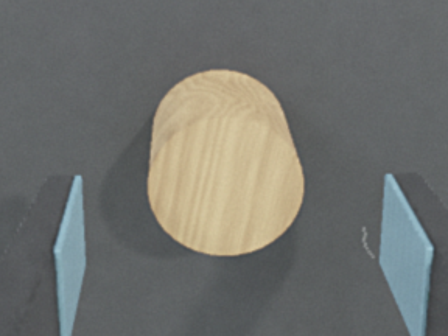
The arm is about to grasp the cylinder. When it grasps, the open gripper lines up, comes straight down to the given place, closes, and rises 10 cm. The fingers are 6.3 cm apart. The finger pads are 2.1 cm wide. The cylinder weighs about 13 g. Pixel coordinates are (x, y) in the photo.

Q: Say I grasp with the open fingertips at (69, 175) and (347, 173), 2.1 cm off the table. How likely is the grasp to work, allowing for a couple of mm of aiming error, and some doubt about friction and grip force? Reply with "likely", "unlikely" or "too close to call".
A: too close to call
